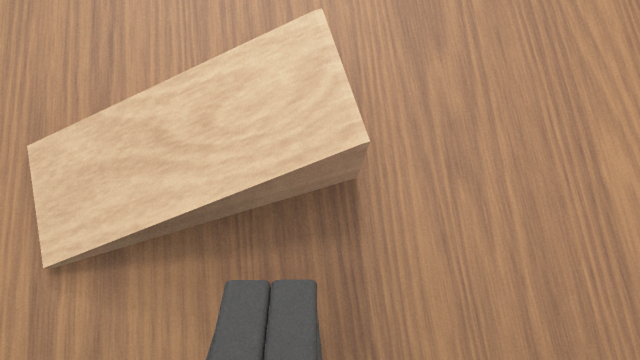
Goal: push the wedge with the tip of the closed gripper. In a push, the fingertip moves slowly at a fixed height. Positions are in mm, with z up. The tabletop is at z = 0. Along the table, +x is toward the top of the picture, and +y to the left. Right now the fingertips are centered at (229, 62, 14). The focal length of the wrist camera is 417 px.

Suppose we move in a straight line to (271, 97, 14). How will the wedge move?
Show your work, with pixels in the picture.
The push goes from (273, 307) to (140, 136).
In the picture, it goes mostly up.
The center of mass is at (227, 139). Projected to the push's height, it's at (224, 134).
The push's line passes left of the center of mass.
Pushing up, left of the center of mass, turns it clockwise.
Answer: It slides, and turns clockwise by about 30° (seen from above).
